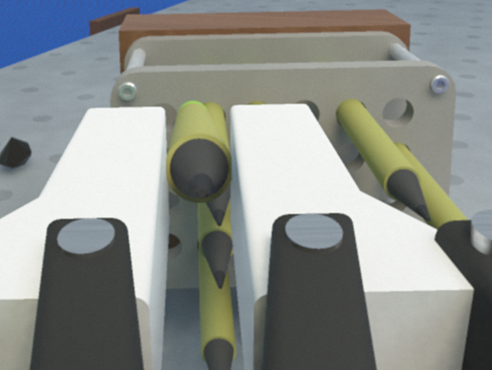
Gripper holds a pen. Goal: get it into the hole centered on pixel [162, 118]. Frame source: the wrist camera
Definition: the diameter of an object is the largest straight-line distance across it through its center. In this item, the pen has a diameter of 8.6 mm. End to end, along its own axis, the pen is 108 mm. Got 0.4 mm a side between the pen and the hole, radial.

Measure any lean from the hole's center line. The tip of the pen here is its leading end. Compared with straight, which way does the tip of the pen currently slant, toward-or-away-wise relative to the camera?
Away from the camera
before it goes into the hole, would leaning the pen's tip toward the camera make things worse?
no
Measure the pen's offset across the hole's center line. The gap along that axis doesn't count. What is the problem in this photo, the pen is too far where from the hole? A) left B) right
B
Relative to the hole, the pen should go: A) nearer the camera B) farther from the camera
B
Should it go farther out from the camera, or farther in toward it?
Farther out from the camera, 8.6 mm.
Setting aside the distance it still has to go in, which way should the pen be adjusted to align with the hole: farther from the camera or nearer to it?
Farther
